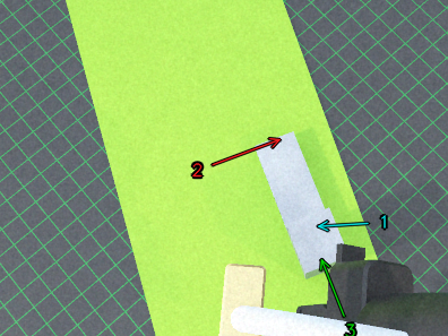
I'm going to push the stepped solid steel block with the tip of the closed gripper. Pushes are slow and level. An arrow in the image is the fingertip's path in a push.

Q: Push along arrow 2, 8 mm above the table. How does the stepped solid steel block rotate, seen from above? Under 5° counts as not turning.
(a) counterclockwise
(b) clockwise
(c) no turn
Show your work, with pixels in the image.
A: The push goes from [212, 164] to [279, 139].
In the image, it goes mostly right.
The center of mass is at [309, 225].
The push's line passes above the center of mass.
Pushing right, above the center of mass, turns it clockwise.
Answer: b
